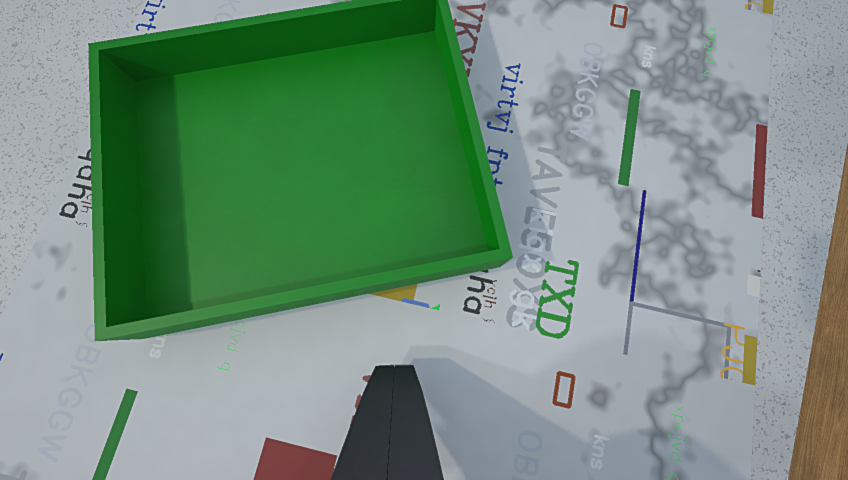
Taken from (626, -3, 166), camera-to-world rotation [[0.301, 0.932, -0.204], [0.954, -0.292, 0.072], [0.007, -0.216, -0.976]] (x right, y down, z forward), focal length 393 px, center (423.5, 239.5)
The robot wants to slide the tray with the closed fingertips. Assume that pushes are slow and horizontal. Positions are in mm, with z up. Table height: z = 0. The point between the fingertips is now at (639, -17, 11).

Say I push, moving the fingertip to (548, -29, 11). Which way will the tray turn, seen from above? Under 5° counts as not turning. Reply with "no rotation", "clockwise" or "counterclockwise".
no rotation
